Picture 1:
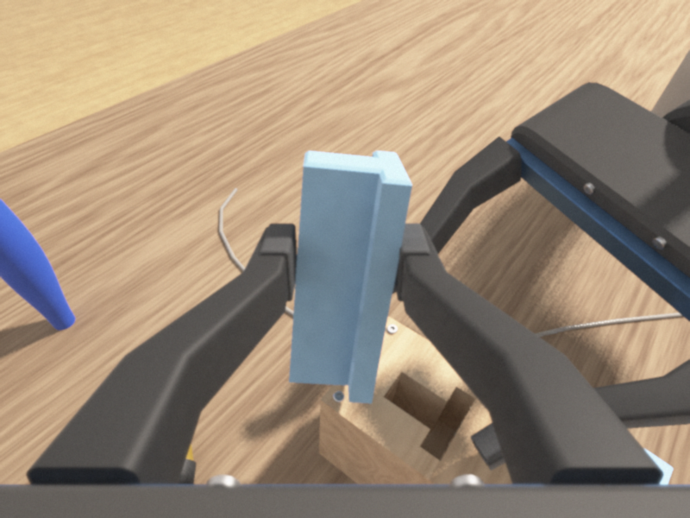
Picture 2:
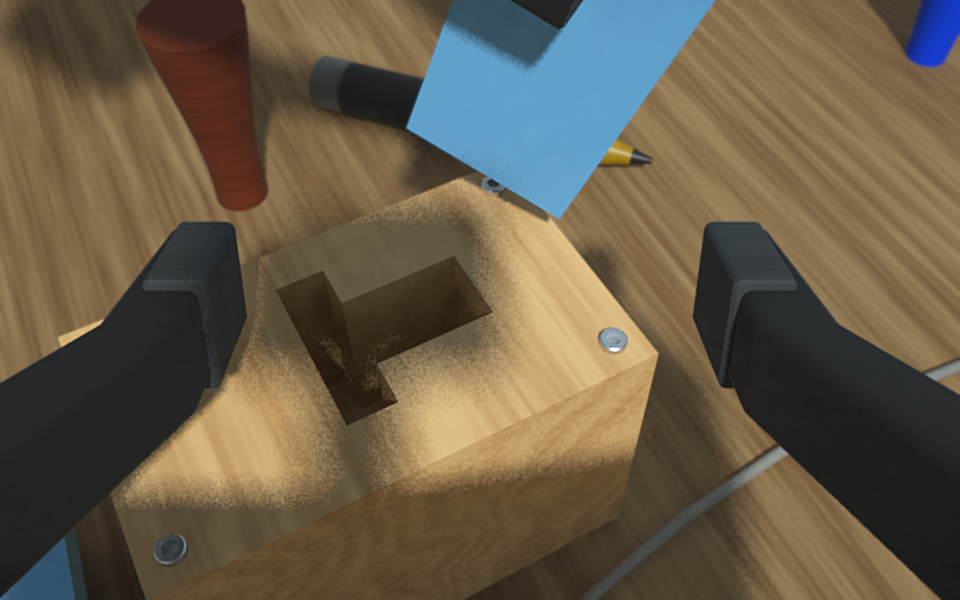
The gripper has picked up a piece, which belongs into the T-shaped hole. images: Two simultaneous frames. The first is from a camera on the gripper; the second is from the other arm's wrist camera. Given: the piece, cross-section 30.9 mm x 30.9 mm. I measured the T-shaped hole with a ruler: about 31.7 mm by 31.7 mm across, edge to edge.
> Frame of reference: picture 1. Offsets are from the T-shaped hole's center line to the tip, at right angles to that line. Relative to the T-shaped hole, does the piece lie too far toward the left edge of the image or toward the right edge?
It lies too far toward the left edge.
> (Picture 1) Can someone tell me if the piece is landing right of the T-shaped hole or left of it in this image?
It's landing left of it.
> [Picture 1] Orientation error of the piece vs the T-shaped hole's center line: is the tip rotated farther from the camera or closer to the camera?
closer
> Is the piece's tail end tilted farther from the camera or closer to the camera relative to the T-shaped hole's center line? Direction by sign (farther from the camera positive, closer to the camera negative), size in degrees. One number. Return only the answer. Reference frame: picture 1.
20
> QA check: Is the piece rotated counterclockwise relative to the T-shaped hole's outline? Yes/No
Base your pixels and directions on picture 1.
Yes
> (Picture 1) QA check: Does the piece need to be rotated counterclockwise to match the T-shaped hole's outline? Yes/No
No
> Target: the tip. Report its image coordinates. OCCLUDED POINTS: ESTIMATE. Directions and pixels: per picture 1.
(329, 373)
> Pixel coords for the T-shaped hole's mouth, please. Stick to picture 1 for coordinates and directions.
(424, 405)
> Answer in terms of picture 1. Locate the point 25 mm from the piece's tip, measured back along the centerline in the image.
(335, 322)
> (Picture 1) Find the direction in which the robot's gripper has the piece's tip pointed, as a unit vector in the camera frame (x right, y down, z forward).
[-0.11, 0.88, 0.47]
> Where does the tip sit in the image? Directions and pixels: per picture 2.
(517, 118)
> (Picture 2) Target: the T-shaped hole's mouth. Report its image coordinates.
(393, 317)
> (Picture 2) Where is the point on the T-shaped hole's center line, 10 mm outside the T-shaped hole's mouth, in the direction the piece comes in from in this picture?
(388, 282)
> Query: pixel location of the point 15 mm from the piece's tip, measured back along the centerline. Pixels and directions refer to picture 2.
(544, 67)
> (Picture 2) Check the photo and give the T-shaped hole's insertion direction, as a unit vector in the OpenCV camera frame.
[0.02, 0.61, 0.79]
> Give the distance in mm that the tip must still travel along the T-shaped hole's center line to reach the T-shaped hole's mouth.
15 mm
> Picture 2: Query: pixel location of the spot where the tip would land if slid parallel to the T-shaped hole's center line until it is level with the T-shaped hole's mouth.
(515, 177)
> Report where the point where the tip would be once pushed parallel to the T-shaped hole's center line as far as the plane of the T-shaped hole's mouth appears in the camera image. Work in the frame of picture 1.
(328, 391)
